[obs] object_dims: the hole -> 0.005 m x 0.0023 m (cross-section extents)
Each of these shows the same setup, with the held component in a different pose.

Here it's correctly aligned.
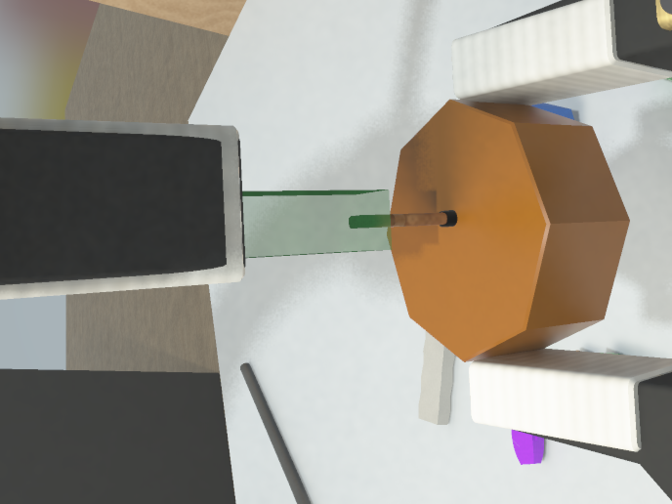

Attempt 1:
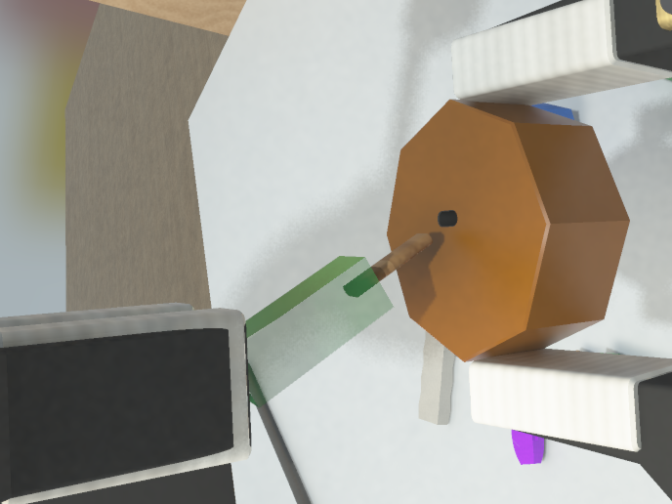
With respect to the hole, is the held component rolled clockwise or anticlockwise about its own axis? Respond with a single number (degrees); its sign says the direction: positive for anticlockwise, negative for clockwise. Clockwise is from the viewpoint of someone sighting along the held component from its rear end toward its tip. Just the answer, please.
0
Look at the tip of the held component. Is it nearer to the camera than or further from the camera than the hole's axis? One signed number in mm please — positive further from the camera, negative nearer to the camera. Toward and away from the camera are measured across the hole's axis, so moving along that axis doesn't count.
1.0
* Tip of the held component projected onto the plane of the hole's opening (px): (444, 237)
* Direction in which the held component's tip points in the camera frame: [0.76, -0.52, 0.38]

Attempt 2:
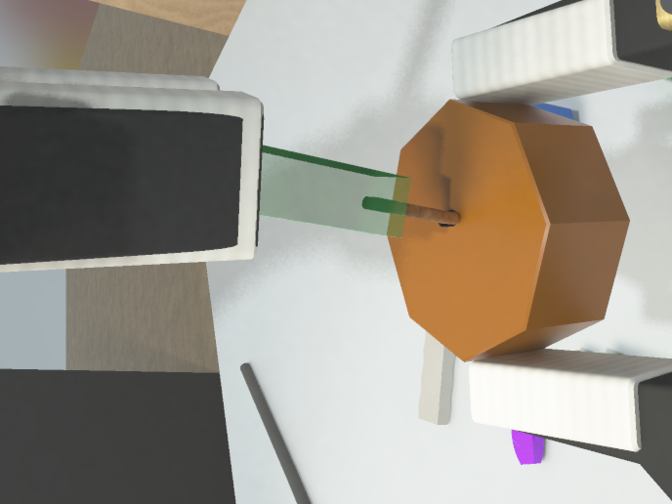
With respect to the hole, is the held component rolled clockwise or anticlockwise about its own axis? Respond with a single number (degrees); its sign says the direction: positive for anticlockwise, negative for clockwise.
-7
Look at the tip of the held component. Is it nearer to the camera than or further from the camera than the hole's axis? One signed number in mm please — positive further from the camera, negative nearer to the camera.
-1.9
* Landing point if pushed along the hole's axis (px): (454, 218)
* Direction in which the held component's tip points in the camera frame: [0.81, 0.15, 0.56]

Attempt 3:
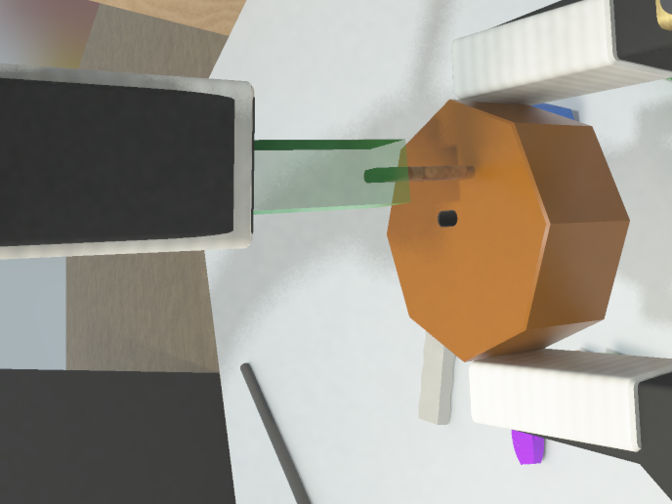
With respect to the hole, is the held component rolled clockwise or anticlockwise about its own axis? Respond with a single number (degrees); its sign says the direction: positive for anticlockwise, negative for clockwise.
1
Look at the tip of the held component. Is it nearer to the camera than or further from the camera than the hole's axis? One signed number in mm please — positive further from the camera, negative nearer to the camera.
-6.4
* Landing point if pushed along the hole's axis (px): (471, 172)
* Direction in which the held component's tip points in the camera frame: [0.86, -0.05, 0.50]

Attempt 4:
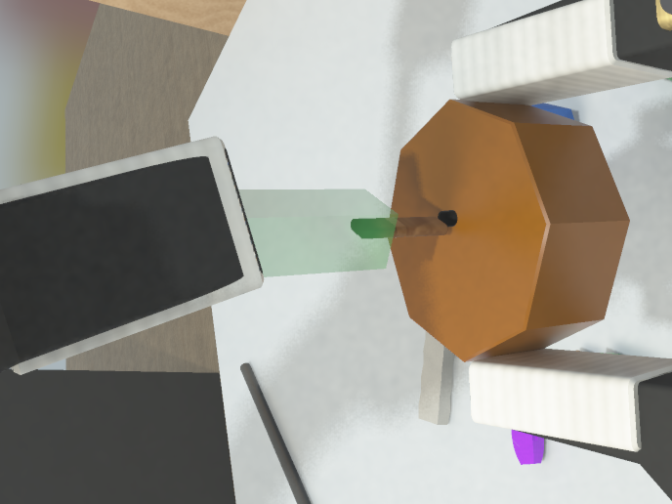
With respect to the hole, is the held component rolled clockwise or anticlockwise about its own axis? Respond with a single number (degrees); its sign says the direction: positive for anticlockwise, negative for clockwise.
-27
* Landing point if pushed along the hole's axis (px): (447, 225)
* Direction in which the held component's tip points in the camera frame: [0.84, -0.02, 0.54]

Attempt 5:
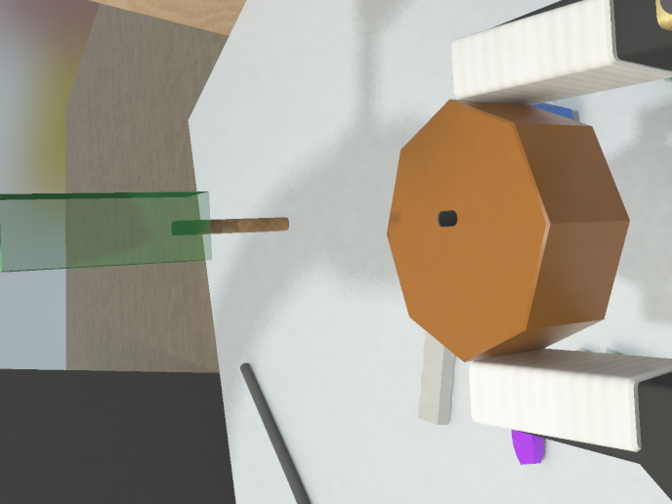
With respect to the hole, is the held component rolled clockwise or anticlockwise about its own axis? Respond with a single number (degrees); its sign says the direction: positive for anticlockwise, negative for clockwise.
0
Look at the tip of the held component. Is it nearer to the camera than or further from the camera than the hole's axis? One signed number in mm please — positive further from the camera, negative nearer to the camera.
0.1
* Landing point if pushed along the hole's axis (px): (446, 218)
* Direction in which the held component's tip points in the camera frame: [0.86, -0.03, 0.51]

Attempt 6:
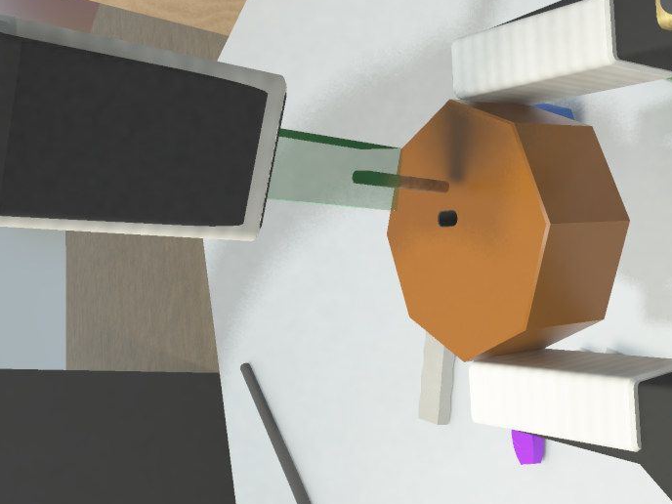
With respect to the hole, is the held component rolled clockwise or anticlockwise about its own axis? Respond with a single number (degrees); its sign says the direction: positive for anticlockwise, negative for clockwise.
-6
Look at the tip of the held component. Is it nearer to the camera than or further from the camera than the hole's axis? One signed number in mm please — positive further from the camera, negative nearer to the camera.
-2.9
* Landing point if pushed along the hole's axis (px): (457, 186)
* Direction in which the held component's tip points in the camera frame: [0.78, 0.07, 0.62]

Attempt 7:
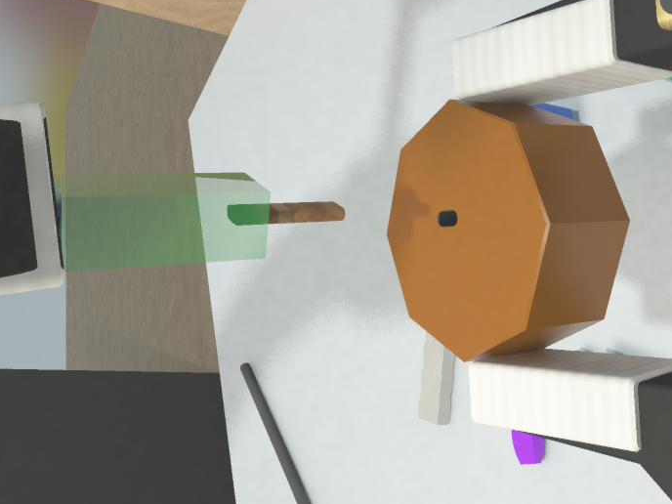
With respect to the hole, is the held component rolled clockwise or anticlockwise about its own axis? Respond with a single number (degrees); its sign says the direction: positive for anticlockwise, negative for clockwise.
-20
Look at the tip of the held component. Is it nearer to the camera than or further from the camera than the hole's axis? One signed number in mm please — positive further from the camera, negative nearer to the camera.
-5.7
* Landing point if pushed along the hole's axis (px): (469, 207)
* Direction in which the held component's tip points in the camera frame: [0.87, -0.04, 0.49]
